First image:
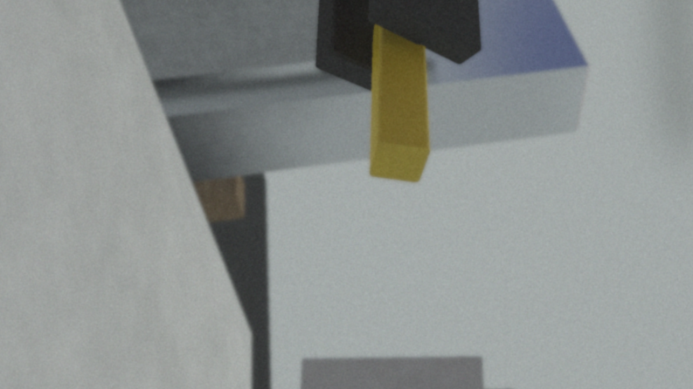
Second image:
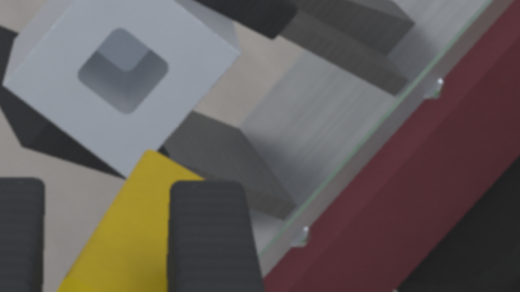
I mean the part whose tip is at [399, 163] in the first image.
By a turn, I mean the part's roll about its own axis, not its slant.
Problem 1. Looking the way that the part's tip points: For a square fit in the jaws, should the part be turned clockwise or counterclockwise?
counterclockwise
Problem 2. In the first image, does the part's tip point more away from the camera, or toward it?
toward
